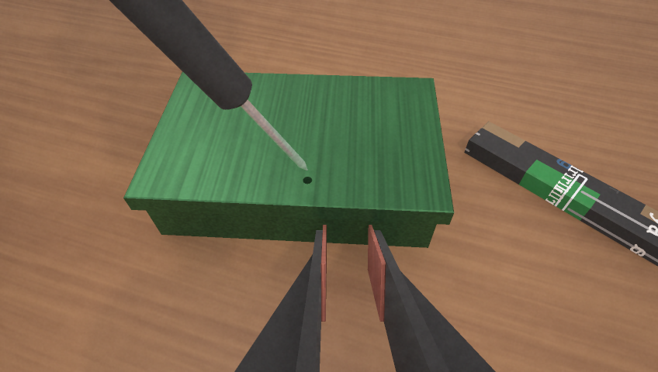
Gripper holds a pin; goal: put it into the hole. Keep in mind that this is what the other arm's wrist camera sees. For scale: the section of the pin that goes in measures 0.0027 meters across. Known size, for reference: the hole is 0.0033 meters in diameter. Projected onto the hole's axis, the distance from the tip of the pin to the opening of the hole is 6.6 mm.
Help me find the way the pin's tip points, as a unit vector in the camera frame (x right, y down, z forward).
[0.42, 0.46, 0.79]
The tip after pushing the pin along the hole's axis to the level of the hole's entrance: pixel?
(308, 182)
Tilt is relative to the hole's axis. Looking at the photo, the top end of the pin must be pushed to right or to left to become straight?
right
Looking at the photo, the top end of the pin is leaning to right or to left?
left
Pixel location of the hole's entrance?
(307, 180)
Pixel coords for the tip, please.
(307, 170)
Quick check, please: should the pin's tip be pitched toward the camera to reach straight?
Yes
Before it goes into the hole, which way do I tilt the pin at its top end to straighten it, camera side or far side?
Far side
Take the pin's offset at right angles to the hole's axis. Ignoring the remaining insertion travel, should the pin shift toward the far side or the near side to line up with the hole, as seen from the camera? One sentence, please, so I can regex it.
It should shift toward the far side.
